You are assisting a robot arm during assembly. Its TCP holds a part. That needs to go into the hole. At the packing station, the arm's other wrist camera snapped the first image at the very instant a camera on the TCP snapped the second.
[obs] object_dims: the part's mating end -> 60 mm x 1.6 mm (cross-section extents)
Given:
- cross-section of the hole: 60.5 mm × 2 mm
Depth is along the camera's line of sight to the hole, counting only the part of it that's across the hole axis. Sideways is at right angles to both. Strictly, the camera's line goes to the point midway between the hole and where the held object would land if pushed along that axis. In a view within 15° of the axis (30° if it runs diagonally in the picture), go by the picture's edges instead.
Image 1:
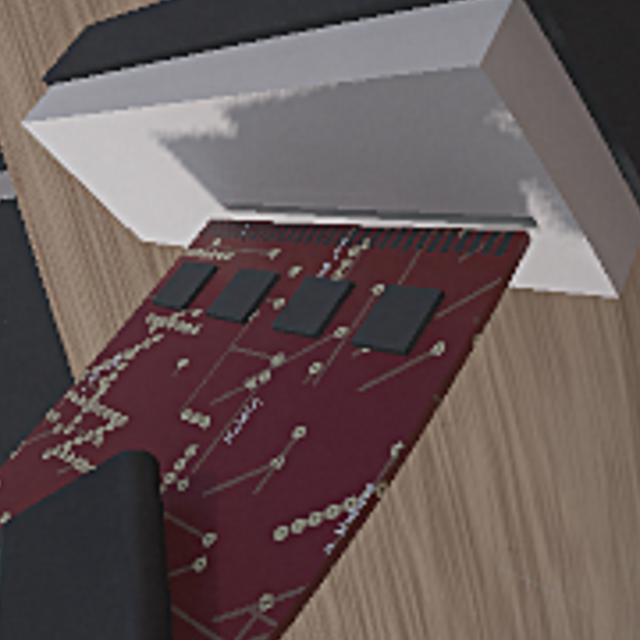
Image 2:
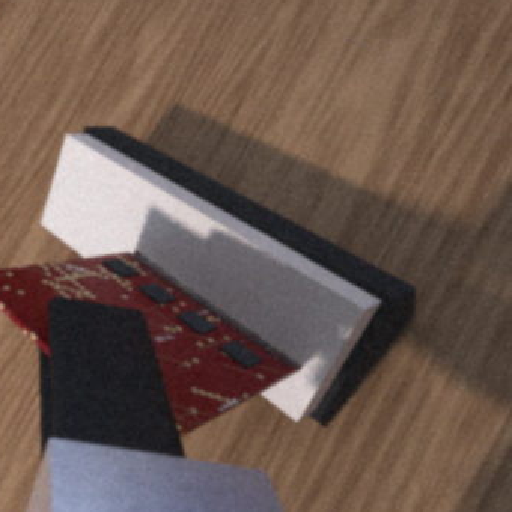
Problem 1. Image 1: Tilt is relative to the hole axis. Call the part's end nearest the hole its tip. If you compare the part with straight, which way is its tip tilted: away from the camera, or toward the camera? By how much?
Away from the camera, 4.0 degrees
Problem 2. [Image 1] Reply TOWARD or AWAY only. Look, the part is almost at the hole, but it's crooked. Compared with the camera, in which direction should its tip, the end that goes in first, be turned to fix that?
TOWARD
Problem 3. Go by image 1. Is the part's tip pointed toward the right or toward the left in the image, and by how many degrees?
Toward the right, 2.8°
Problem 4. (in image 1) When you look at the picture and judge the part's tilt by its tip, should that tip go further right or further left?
The tip should go further left.
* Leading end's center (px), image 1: [343, 227]
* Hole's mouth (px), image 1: [350, 215]
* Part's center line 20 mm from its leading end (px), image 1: [260, 342]
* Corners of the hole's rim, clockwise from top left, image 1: [220, 204], [527, 218], [534, 230], [227, 212]
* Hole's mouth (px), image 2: [207, 304]
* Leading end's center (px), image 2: [203, 306]
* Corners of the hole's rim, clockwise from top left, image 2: [135, 250], [299, 365], [296, 371], [133, 255]
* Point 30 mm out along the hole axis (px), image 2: [142, 327]
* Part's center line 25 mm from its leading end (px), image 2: [154, 319]
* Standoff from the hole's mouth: 2 mm
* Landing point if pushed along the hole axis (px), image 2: [207, 304]
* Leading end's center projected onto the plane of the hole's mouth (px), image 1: [350, 215]
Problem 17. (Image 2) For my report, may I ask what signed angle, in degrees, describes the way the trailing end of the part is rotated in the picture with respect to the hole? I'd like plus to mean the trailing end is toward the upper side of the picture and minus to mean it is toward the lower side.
+1.8°
